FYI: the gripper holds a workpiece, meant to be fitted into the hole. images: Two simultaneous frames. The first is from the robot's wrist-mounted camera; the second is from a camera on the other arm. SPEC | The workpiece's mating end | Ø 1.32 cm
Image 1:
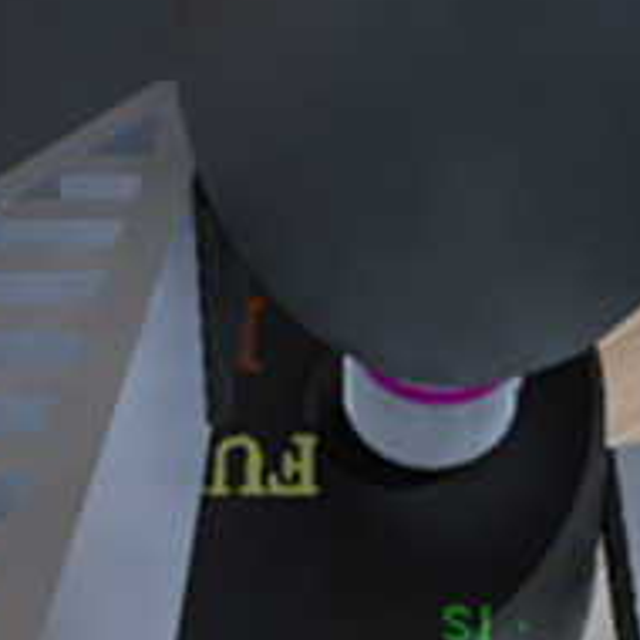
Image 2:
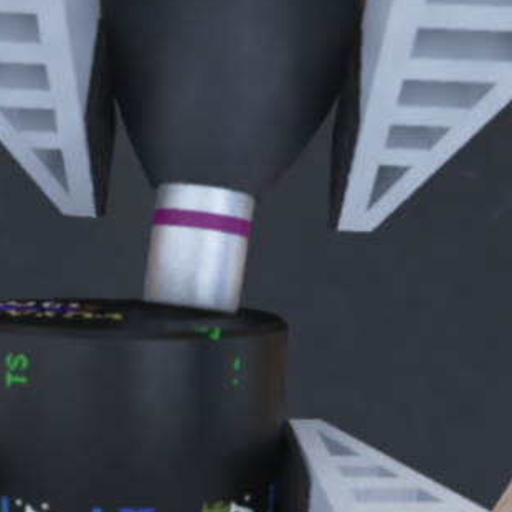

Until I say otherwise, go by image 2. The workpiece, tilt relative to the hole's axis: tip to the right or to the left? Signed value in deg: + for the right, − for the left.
-6

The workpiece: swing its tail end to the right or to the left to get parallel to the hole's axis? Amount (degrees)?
6° left

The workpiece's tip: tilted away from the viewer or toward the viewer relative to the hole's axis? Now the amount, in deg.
6° toward

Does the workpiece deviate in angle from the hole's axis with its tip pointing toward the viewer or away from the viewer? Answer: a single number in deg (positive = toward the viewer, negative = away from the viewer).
6

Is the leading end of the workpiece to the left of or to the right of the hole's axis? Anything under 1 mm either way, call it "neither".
Right
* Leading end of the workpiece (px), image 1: (429, 395)
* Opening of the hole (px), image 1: (400, 403)
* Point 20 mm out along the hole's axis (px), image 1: (384, 287)
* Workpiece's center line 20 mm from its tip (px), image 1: (446, 252)
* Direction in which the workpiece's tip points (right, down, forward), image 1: [-0.06, 0.54, 0.84]
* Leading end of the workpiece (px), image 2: (189, 306)
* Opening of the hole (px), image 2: (172, 314)
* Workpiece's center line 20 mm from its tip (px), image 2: (211, 158)
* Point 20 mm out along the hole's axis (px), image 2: (177, 163)
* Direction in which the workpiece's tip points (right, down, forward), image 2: [-0.13, 0.98, 0.17]
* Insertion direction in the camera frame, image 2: [-0.02, 0.97, 0.26]
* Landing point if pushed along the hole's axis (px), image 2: (189, 314)
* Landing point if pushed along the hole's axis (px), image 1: (430, 400)

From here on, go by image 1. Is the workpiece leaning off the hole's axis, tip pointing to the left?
Yes

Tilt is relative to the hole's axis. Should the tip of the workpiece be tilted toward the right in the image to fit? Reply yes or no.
yes
